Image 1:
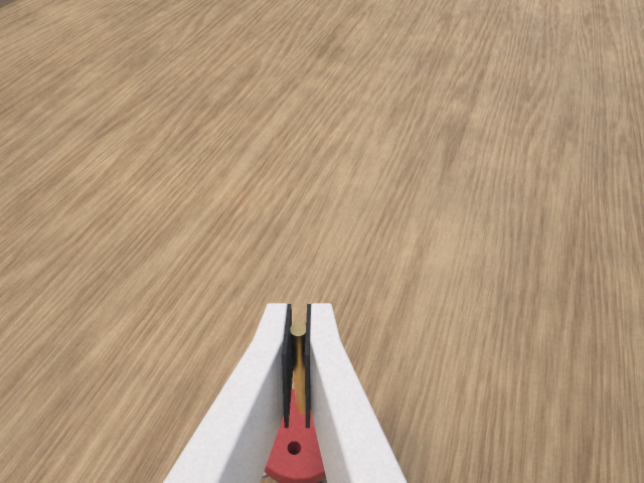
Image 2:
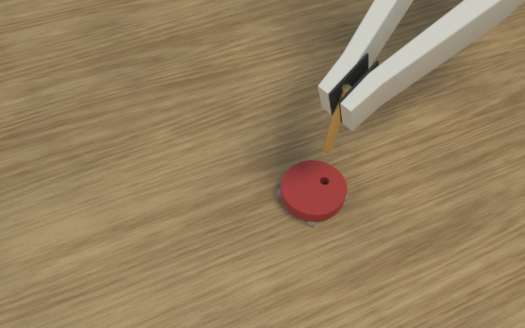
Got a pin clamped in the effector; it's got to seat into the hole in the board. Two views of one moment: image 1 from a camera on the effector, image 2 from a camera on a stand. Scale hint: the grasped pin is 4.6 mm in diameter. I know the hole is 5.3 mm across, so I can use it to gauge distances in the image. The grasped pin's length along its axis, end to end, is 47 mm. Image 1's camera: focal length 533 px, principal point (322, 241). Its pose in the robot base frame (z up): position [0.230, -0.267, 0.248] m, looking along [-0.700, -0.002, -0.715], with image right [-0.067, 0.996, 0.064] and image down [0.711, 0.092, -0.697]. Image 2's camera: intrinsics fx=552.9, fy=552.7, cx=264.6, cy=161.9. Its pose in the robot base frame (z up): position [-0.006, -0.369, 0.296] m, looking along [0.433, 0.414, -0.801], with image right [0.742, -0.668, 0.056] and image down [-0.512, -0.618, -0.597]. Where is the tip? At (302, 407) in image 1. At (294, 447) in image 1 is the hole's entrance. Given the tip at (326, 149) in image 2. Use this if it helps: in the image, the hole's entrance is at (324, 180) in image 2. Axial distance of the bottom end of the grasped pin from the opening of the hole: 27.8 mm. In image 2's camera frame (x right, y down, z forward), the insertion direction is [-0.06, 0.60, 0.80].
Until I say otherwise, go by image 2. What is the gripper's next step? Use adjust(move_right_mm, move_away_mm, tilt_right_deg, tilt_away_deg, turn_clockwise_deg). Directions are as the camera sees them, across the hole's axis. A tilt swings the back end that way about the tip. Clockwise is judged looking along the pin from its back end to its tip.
adjust(2.9, 0.9, -3, 2, 0)
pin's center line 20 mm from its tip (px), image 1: (301, 378)
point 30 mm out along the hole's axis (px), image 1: (296, 410)
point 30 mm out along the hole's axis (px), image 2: (333, 147)
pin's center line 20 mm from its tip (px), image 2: (334, 125)
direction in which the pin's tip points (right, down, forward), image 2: [-0.10, 0.56, 0.82]
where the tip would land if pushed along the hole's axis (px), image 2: (319, 180)
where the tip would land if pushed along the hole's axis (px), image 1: (299, 442)

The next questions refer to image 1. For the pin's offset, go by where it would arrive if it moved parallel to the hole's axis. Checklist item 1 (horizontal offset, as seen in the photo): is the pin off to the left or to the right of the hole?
Right

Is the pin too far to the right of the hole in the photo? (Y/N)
Y

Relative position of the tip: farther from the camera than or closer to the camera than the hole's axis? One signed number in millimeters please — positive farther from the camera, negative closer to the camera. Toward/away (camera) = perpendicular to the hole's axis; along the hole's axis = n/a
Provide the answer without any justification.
2

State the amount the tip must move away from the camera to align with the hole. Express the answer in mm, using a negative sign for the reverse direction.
-2
